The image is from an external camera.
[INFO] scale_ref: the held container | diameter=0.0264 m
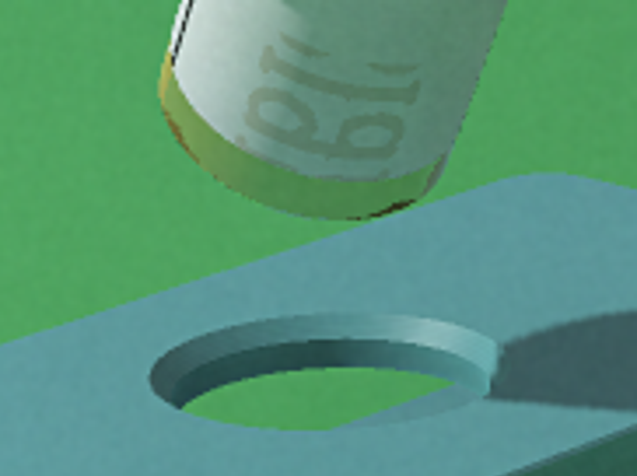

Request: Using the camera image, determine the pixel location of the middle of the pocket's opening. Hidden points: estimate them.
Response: [329, 369]
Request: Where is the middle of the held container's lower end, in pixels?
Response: [300, 129]
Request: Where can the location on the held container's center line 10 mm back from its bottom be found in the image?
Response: [328, 45]
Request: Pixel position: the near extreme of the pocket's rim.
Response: [331, 422]
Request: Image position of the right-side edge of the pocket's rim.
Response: [489, 362]
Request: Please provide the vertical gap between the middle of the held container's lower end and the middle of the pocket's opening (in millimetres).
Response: 21.3 mm
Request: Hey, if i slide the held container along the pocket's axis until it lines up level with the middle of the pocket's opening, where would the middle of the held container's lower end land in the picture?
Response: [309, 359]
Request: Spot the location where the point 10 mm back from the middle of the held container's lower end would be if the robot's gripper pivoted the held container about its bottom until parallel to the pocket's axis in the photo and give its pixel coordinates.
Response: [295, 18]
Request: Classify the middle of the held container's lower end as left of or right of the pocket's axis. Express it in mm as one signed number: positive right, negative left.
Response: -1.8
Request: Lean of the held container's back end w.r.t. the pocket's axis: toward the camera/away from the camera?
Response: Toward
